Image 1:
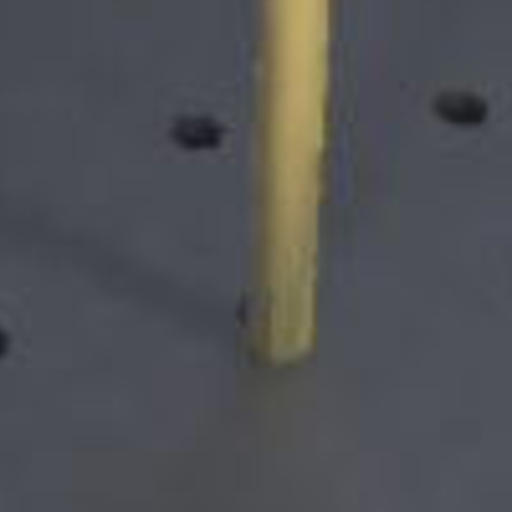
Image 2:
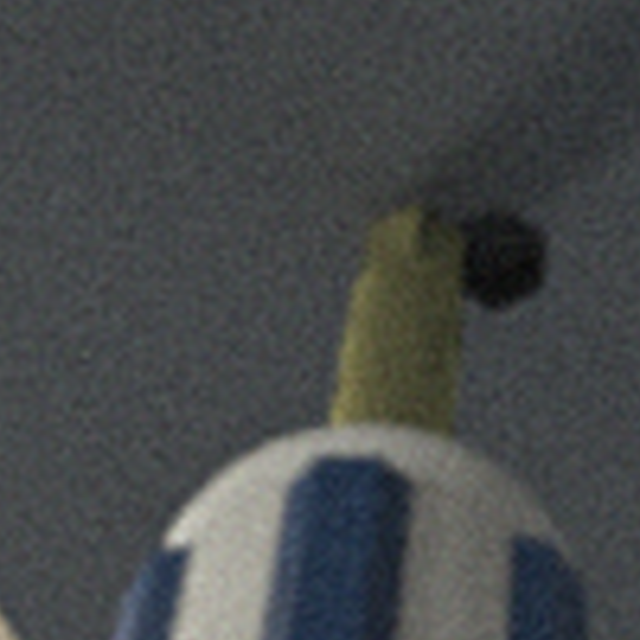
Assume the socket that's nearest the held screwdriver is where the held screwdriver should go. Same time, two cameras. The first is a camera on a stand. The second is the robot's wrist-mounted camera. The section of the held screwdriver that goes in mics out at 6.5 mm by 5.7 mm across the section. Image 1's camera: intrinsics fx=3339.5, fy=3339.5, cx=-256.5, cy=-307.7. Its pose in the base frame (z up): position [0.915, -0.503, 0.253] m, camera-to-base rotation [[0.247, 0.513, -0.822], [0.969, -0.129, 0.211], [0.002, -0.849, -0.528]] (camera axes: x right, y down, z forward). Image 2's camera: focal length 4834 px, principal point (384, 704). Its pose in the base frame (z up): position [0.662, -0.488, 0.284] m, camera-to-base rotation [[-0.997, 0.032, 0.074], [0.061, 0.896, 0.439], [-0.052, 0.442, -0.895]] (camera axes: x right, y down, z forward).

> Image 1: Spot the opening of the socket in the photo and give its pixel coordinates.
(267, 313)
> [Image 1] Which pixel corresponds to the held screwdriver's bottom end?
(279, 343)
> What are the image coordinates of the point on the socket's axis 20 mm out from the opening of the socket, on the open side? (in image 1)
(284, 164)
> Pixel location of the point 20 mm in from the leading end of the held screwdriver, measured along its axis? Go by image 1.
(285, 194)
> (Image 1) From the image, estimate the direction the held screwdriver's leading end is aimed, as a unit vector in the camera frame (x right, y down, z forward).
[0.05, 0.85, 0.53]
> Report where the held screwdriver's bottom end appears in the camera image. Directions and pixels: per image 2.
(414, 254)
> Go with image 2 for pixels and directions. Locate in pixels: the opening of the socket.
(496, 259)
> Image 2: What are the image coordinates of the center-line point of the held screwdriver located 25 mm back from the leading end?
(396, 394)
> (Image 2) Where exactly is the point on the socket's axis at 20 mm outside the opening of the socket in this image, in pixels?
(485, 388)
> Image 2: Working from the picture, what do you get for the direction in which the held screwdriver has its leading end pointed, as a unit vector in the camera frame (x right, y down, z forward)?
[0.04, -0.39, 0.92]
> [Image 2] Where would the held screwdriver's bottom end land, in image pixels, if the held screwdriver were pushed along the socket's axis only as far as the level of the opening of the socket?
(414, 252)
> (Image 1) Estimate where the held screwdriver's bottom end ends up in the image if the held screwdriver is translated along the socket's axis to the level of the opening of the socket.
(279, 345)
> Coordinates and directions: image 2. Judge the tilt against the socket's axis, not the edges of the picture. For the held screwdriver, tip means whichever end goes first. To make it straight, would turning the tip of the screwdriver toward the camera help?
Yes
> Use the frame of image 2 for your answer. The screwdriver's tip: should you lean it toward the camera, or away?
toward
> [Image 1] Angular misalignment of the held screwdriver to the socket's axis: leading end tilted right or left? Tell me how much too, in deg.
3° right
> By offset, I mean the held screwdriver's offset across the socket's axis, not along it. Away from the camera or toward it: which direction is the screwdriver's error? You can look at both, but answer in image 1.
Toward the camera.
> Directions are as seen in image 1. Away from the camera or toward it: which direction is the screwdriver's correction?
Away from the camera.
